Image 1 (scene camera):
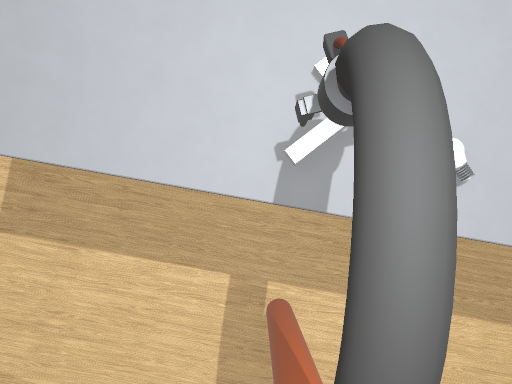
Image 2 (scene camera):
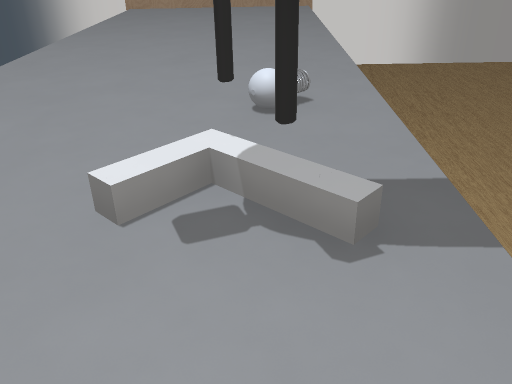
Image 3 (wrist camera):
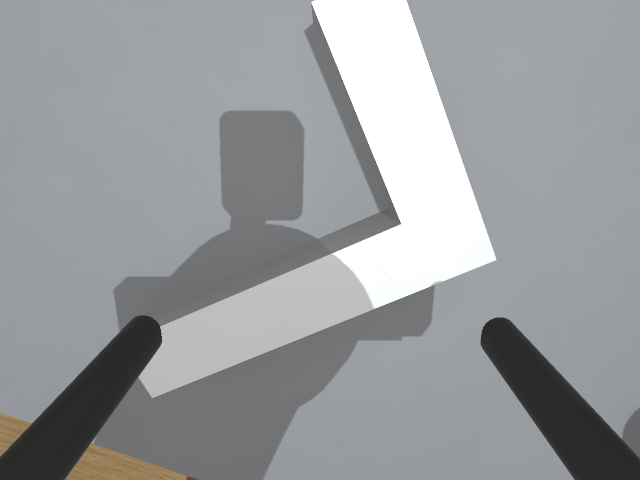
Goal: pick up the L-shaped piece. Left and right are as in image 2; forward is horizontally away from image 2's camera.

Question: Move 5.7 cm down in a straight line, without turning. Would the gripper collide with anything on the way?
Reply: Yes.
